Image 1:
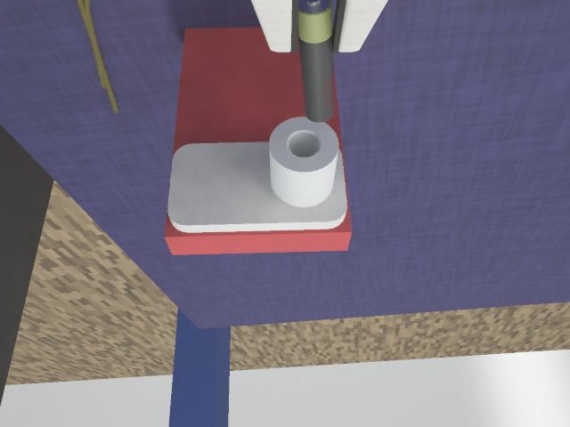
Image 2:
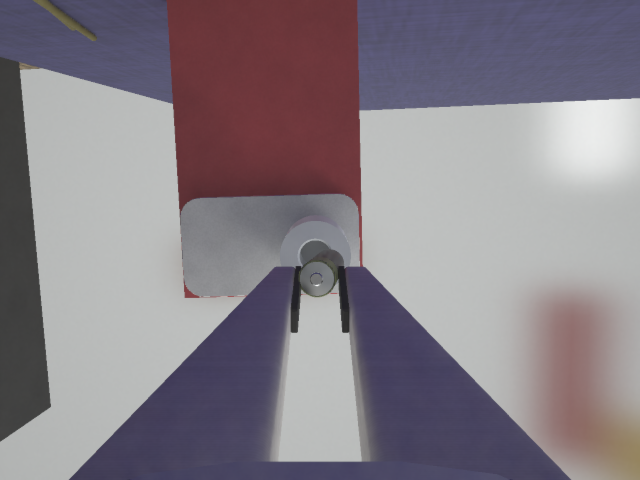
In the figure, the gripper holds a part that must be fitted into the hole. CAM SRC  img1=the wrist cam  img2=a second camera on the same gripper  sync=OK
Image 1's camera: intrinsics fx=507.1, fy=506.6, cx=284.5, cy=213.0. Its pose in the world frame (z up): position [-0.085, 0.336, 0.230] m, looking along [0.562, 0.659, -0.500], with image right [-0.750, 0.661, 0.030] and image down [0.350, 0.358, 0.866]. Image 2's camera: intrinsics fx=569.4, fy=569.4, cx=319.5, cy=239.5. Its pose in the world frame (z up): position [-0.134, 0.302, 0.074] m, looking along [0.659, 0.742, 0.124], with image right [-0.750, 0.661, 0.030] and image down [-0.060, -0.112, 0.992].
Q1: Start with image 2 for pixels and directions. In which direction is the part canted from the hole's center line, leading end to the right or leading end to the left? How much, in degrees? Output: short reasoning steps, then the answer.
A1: Leading end at (329, 263)
30 mm back along its center line: (321, 273)
If it were straight, that would be at (331, 280)
The difference has a component of 9.5 px to the left
At about 3.33 px/mm, that's 9.5 / 3.33 = 2.9 mm
Its tail end leans asin(2.9 / 30) = 6° that way, so its leading end points to the right
Final answer: Right, 6°
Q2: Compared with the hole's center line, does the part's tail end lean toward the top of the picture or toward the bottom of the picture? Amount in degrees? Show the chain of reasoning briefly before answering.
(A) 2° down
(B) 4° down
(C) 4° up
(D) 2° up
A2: Leading end at (329, 263)
30 mm back along its center line: (321, 273)
If it were straight, that would be at (331, 280)
The difference has a component of 7.1 px toward the top of the picture
At about 3.28 px/mm, that's 7.1 / 3.28 = 2.2 mm
Its tail end leans asin(2.2 / 30) = 4° that way, so its leading end points toward the bottom of the picture
Final answer: C
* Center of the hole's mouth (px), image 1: (303, 143)
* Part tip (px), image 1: (319, 112)
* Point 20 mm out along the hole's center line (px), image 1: (305, 108)
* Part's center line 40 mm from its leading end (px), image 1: (314, 15)
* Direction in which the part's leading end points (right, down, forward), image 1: [0.10, 0.56, 0.82]
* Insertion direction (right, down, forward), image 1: [0.00, 0.50, 0.87]
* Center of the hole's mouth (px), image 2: (315, 256)
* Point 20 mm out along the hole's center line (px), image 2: (314, 265)
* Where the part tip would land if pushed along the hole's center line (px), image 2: (328, 256)
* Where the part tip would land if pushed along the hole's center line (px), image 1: (316, 143)
